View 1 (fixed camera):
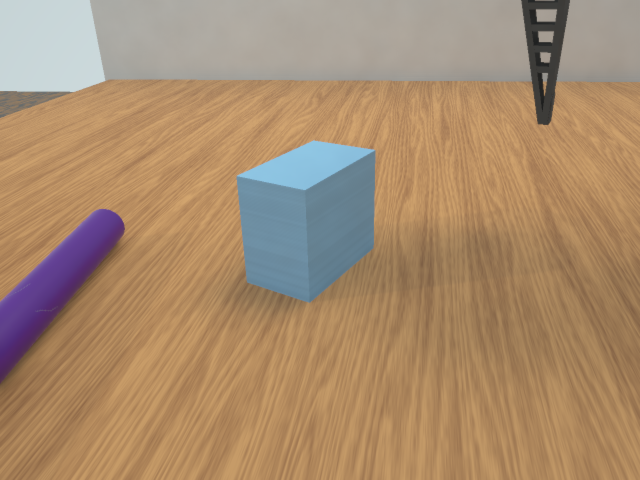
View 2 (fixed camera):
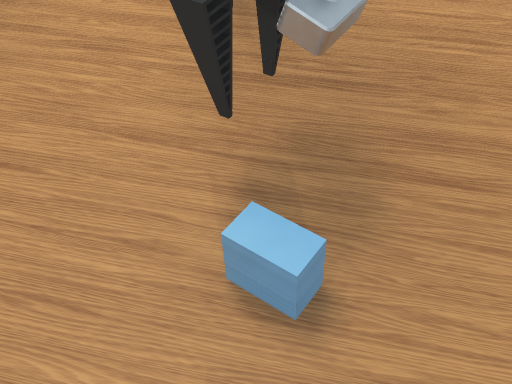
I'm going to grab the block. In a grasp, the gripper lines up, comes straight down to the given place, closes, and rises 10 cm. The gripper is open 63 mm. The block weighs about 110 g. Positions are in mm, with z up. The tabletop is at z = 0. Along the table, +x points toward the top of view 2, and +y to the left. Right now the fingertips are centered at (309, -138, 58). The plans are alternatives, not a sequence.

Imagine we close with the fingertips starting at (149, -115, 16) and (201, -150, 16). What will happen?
It's held firmly, and lifts cleanly.

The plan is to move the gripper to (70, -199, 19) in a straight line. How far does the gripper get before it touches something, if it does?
About 91 mm

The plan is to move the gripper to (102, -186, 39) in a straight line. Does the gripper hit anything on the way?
Yes
